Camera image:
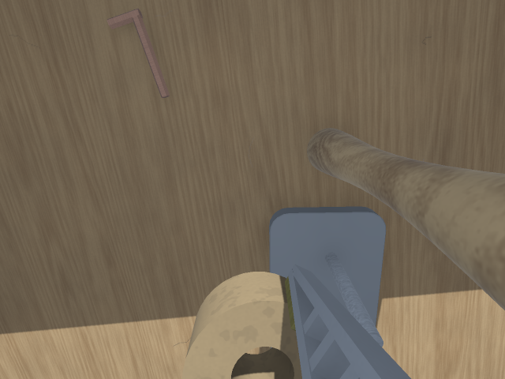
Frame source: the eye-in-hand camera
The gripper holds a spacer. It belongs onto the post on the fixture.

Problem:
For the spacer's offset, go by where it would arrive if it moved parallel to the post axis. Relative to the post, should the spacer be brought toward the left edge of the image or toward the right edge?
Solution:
It should be brought toward the right edge.

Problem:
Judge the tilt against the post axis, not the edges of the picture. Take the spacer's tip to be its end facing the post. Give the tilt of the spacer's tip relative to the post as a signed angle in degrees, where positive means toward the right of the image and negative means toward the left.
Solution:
-9.1°

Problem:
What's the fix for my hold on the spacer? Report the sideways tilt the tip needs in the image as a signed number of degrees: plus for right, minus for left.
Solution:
9.1°

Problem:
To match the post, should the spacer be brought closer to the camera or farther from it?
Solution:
Farther

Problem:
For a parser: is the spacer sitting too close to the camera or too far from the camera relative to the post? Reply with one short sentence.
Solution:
It is too close to the camera.

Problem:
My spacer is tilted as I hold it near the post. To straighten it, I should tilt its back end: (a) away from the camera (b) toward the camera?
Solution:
a

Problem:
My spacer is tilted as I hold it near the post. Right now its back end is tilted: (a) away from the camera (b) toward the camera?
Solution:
b

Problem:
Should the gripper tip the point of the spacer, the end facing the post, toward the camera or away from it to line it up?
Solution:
Toward the camera
